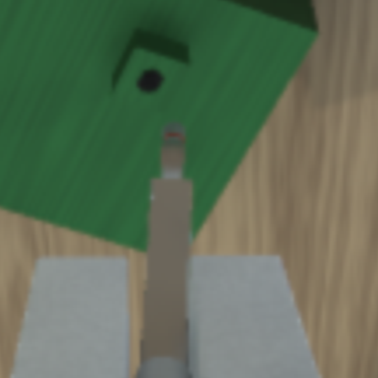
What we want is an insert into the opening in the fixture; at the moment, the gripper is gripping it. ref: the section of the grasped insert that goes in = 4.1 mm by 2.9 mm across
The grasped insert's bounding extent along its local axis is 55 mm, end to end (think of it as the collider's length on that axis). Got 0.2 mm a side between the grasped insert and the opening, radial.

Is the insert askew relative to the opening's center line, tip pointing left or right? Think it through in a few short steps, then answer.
Tip at (174, 132)
30 mm back along its center line: (167, 290)
If it were straight, that would be at (180, 308)
The difference has a component of 12.5 px left
At about 9.15 px/mm, that's 12.5 / 9.15 = 1.4 mm
Its back end leans asin(1.4 / 30) = 3° that way, so its tip points right
Final answer: Right

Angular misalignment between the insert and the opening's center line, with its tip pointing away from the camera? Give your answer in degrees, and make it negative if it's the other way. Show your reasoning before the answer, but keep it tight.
If it were straight, the insert would be seen about 40° from end-on
It's seen about 35° from end-on
Its back end leans 40 - 35 = 5° towards the camera, so its tip points away from the camera
Final answer: 5

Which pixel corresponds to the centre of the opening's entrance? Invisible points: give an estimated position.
(150, 81)

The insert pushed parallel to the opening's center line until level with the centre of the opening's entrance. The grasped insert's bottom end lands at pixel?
(172, 80)
